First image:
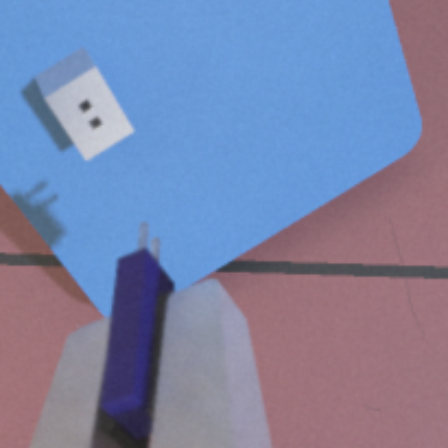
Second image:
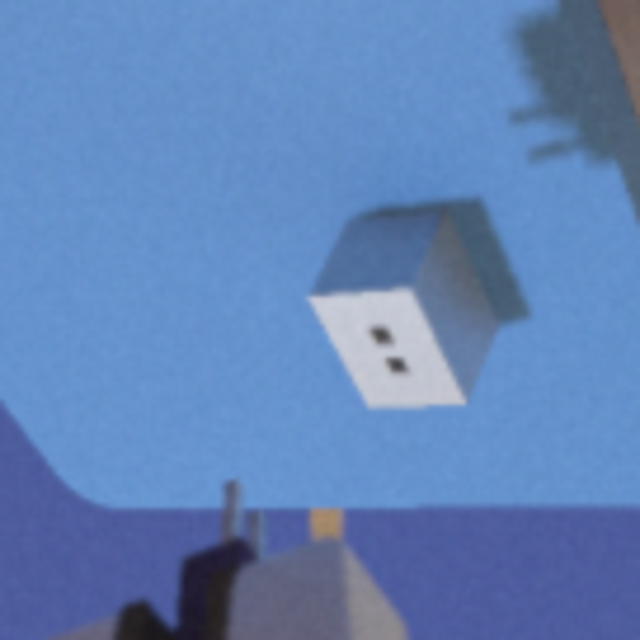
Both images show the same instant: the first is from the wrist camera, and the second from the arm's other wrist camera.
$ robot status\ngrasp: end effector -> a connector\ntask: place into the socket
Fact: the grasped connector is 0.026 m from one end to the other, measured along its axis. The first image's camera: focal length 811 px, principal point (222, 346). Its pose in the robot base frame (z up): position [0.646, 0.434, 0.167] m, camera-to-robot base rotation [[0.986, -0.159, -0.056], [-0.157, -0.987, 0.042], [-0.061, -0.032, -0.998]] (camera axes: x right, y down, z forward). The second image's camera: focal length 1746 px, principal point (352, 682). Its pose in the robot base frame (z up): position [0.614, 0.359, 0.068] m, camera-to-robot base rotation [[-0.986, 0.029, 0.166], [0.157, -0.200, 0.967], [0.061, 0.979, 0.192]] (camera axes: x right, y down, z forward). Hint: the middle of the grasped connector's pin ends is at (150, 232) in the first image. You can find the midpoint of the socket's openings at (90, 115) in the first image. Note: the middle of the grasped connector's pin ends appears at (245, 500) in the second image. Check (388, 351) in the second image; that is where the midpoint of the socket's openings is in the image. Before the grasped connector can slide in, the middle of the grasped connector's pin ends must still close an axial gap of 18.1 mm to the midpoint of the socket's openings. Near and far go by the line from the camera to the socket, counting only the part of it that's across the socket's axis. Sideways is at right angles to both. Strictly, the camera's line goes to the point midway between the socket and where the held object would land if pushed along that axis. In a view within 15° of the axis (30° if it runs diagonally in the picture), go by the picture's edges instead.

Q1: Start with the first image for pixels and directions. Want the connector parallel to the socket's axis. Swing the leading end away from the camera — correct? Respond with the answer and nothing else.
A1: Yes
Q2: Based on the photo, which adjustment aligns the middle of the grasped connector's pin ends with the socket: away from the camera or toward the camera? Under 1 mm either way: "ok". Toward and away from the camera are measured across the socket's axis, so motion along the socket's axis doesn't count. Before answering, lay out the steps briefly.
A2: The first image: leading end at (150, 232), socket at (90, 115)
The second image: leading end at (245, 500), socket at (388, 351)
Let g be the gap along the axis, d the offset away from the first image's camera, and s the offset to the right in the first image
s ≈ -0.3 mm
In the first image it looks 14.0 mm out along the axis: 0.44 g + 0.9 d = 14.0
In the second image it looks 10.4 mm out along the axis: 0.77 g - 0.51 d + 0.37 s = 10.4
Solving: g = 18.1 mm, d = 6.7 mm
Answer: Toward
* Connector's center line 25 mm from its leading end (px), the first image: (134, 414)
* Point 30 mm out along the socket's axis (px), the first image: (158, 241)
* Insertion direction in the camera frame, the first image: [-0.34, -0.61, 0.72]
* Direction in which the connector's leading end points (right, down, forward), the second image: [0.00, -0.76, 0.65]
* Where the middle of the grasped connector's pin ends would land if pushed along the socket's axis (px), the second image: (357, 269)
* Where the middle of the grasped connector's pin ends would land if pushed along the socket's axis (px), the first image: (112, 160)
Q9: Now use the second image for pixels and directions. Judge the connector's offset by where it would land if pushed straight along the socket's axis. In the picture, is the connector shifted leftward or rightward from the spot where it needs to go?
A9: It's shifted leftward.
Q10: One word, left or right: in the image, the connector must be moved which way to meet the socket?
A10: right
